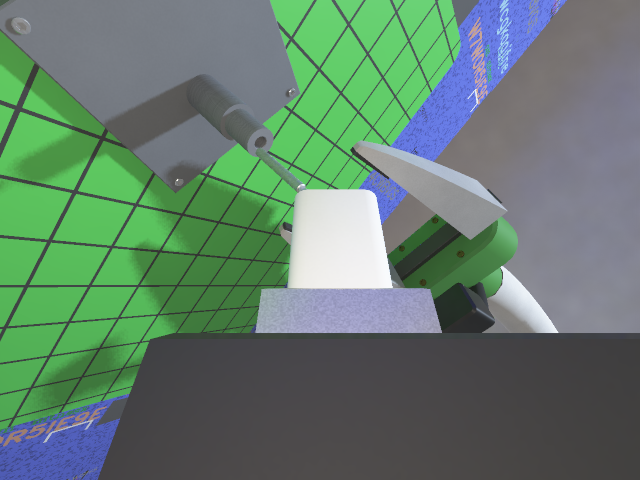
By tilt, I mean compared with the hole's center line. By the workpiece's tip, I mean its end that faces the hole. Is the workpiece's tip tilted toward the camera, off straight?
No.
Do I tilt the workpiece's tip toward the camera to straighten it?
Yes.
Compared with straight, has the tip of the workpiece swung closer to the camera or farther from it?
farther
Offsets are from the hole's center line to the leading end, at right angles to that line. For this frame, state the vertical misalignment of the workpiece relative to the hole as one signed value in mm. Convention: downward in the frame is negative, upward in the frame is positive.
-2.9 mm
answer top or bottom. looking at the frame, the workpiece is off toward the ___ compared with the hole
bottom
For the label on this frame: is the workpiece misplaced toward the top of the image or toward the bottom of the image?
Bottom
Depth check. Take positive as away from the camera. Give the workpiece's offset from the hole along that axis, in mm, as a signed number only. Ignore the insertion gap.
-2.6
